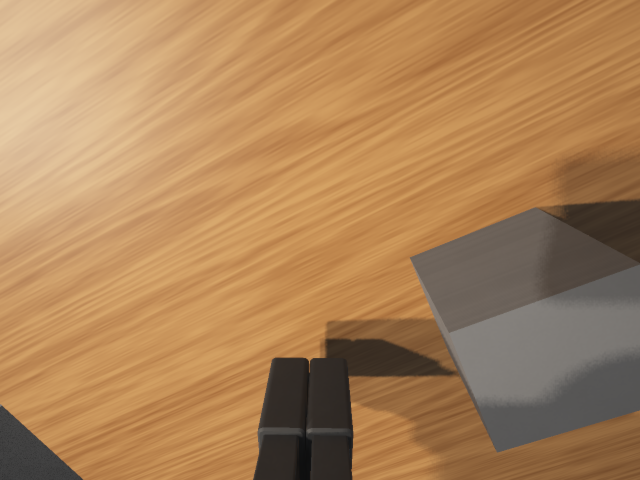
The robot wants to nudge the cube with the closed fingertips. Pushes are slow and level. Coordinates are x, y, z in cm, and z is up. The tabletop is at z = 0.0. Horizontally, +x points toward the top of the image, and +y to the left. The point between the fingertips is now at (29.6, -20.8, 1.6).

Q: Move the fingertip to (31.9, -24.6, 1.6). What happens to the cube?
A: It slides, and turns clockwise by about 25° (seen from above).

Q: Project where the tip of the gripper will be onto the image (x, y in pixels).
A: (453, 317)

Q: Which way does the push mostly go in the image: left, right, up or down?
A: right

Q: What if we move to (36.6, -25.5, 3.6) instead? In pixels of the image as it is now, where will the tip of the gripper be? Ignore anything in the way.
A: (590, 139)

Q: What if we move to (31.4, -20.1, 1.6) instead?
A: (279, 334)

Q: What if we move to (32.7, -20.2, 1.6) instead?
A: (283, 291)
